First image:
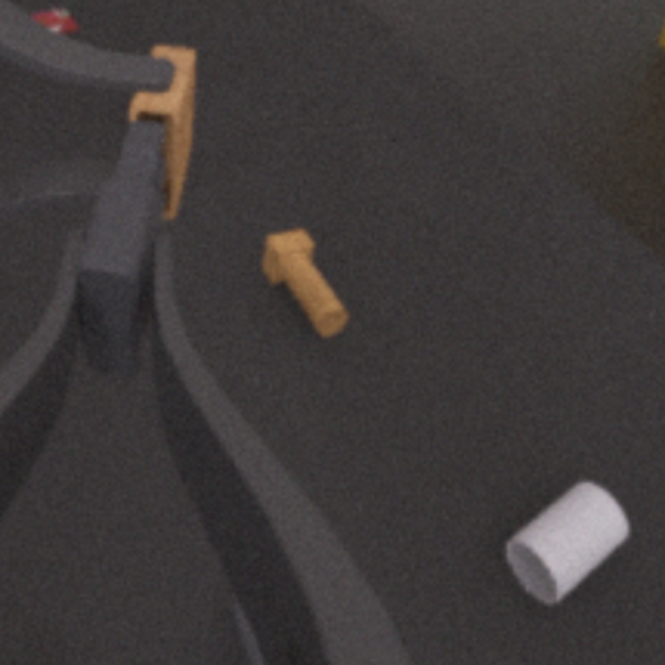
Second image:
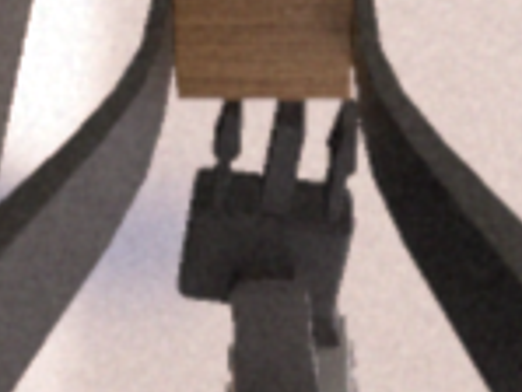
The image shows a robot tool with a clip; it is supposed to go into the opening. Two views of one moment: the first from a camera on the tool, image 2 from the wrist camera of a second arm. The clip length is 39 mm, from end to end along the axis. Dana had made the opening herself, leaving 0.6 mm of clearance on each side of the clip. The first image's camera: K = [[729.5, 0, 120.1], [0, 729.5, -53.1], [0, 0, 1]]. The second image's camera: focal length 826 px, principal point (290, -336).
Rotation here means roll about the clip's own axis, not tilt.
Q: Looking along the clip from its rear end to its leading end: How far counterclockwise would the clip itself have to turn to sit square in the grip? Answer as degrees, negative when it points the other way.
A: -2
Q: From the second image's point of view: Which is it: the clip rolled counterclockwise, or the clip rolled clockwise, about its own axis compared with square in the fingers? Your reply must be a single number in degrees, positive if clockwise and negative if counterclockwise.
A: 2
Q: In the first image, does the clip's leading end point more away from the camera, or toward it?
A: Away
